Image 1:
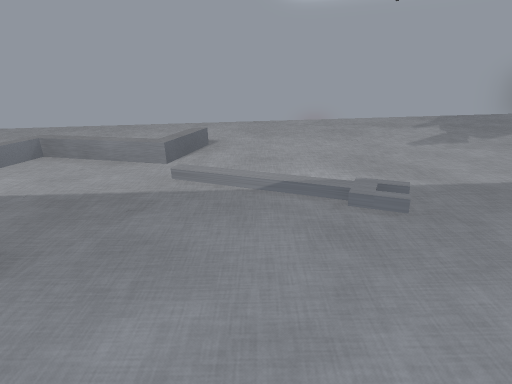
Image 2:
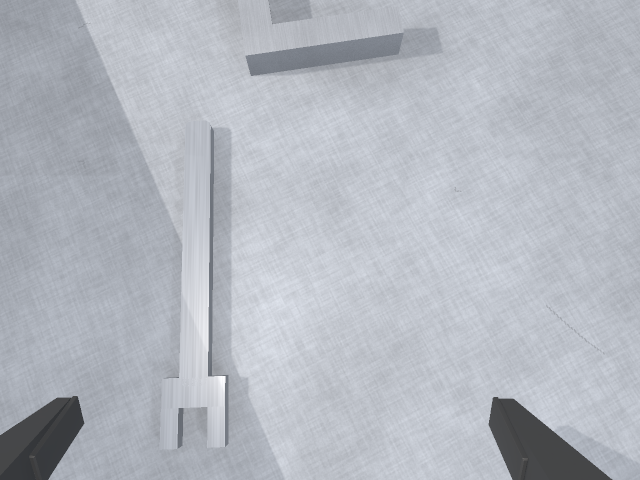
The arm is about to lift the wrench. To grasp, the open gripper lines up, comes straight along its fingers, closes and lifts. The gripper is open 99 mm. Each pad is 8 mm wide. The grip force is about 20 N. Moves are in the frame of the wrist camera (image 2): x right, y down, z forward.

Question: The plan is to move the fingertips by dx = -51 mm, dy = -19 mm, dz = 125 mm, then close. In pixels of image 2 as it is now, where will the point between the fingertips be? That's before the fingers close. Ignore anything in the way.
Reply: (201, 283)

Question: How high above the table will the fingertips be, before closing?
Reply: 9 mm

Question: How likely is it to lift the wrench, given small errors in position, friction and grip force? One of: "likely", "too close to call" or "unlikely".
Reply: too close to call

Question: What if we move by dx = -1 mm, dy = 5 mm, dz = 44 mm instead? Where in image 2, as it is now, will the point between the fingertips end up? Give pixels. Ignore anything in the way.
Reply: (292, 379)

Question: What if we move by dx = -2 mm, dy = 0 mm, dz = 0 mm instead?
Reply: (276, 409)
